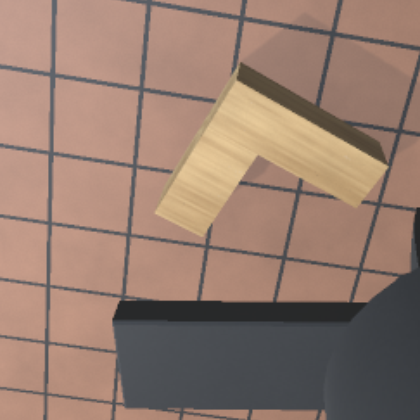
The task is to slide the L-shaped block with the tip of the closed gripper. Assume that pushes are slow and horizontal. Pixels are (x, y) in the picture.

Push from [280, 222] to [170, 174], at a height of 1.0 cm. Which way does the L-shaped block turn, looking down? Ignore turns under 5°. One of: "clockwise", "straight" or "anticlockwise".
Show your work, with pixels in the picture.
In the picture, it goes mostly left.
The center of mass is at [261, 149].
The push's line passes below the center of mass.
Pushing left, below the center of mass, turns it clockwise.
Answer: clockwise
